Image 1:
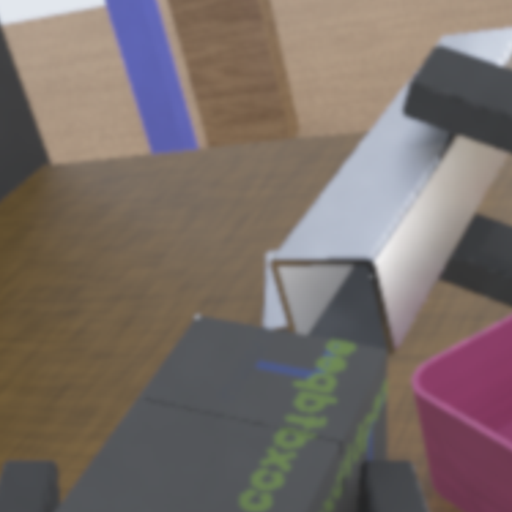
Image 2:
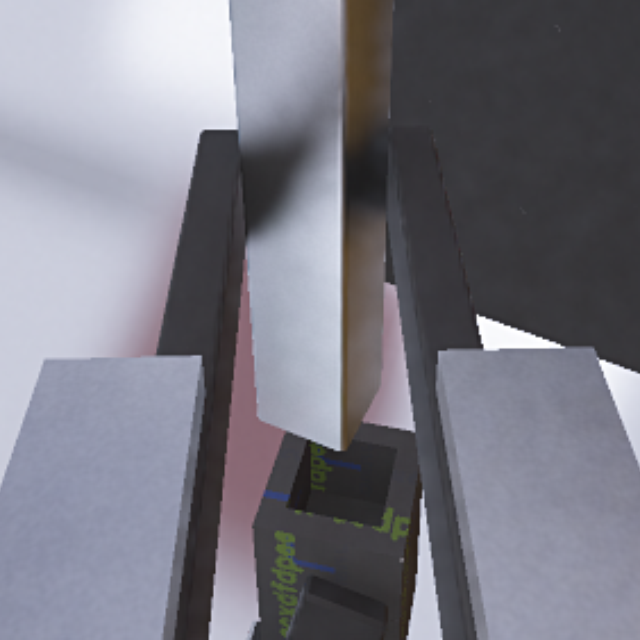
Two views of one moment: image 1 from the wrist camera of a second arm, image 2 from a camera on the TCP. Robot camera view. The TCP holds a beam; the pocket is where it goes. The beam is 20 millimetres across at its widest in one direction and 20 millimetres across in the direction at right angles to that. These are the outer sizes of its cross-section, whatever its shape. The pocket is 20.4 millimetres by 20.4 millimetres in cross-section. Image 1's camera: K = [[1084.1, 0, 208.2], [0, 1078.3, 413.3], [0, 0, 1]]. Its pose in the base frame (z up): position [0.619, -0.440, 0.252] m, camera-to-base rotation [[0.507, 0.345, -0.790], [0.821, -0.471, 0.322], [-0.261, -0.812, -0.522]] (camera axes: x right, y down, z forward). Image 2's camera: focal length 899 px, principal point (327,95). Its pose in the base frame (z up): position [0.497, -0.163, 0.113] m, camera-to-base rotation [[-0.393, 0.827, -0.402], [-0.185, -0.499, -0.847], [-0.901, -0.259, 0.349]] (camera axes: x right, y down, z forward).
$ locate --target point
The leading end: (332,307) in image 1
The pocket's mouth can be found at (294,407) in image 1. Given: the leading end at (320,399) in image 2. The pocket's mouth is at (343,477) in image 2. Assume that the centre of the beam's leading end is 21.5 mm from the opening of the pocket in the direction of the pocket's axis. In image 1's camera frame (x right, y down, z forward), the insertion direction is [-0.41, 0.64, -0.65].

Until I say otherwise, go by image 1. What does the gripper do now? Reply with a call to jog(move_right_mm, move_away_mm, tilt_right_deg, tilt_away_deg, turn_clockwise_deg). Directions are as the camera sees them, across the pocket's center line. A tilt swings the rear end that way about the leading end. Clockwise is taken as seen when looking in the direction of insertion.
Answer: jog(2.9, 4.1, -2, 0, -12)
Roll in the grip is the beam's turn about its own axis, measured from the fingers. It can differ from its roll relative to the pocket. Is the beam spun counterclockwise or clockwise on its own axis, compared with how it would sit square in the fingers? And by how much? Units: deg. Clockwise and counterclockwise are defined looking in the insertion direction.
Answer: 26° clockwise
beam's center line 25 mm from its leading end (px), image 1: (381,233)
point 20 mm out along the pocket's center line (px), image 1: (335,335)
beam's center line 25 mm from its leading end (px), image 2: (319,310)
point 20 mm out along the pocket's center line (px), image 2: (343,411)
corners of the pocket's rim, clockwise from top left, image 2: (309,431), (397,448), (380,528), (285,507)
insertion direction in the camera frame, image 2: [0.01, 0.88, 0.48]
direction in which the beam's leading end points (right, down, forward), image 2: [0.01, 0.86, 0.51]
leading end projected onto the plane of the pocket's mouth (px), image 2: (322,469)
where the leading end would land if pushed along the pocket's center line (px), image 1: (288,383)
